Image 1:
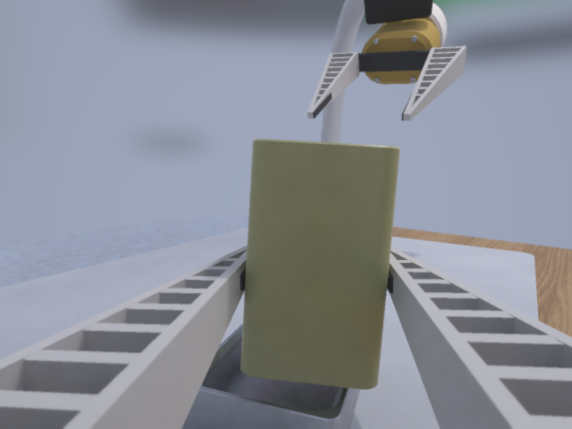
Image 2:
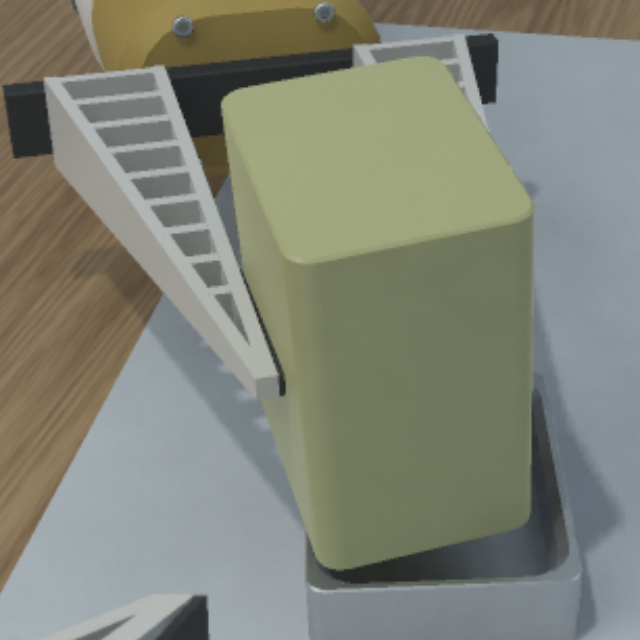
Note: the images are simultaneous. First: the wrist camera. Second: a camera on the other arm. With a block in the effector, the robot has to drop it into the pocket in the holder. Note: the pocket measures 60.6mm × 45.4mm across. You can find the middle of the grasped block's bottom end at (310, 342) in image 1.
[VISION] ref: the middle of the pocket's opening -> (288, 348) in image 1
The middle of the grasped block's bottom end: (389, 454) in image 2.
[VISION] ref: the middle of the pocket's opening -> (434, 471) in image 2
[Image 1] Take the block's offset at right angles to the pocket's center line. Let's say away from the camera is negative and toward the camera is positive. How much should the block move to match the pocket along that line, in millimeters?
-3.1 mm

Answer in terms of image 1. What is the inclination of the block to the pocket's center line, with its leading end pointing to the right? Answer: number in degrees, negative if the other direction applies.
-3

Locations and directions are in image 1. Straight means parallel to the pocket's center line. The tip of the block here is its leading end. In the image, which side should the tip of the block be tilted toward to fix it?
Right

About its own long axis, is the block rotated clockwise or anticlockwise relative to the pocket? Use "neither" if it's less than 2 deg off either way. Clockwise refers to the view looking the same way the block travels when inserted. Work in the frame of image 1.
Anticlockwise

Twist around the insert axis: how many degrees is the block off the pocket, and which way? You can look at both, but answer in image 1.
13°, counterclockwise

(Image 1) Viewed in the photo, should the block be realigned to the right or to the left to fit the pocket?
Left

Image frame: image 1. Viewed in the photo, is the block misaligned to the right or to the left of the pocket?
Right

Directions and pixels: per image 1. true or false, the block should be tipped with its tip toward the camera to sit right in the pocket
false
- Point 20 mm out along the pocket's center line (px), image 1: (288, 299)
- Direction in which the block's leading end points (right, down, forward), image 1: [-0.06, 0.99, 0.11]
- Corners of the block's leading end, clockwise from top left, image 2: (259, 390), (445, 350), (533, 524), (324, 574)
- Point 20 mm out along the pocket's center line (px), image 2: (434, 393)
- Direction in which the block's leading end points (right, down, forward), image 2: [0.04, 0.73, 0.68]
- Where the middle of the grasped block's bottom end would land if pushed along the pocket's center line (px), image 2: (390, 471)
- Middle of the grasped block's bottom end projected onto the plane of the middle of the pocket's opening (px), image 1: (310, 353)
